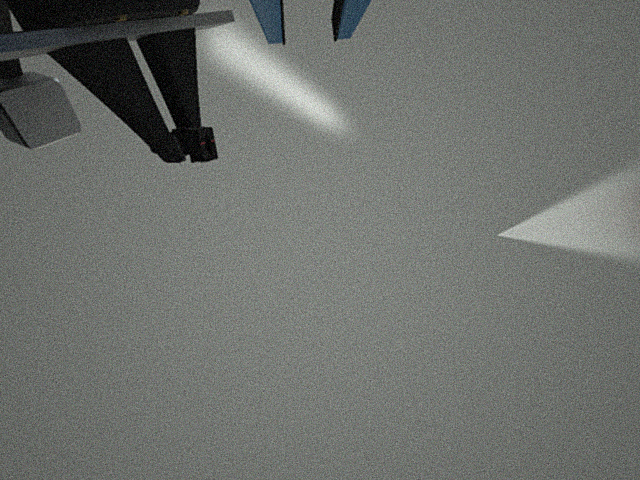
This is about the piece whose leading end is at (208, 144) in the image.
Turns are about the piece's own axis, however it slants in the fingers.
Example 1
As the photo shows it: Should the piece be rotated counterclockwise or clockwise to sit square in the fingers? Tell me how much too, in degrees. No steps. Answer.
counterclockwise, 10.5°

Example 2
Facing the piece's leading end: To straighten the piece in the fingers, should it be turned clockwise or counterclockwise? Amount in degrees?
counterclockwise, 10.5°
